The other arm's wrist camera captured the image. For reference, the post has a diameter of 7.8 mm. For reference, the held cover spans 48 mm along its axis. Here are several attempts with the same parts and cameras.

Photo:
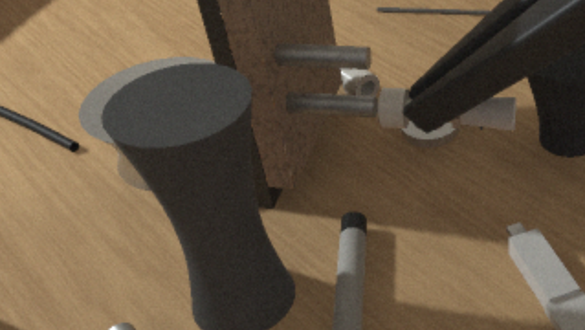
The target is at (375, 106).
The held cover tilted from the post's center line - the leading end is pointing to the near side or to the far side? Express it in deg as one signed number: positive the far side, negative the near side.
0.0

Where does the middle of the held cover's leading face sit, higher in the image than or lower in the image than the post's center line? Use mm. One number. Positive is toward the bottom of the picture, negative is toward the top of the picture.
0.0
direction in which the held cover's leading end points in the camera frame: [-0.99, -0.06, 0.11]

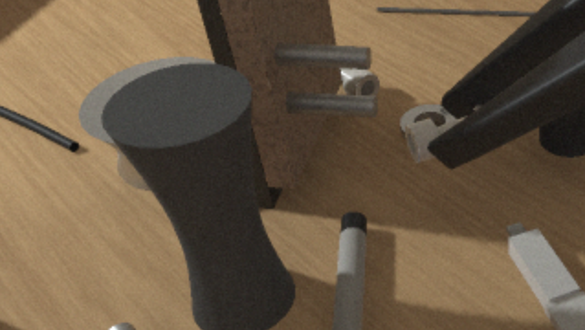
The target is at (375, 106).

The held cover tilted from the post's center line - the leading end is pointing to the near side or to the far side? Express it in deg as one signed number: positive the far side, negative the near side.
-25.9

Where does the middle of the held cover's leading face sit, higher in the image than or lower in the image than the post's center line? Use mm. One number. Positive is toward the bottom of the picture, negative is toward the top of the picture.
12.7
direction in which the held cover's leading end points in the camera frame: [-0.91, 0.29, -0.30]
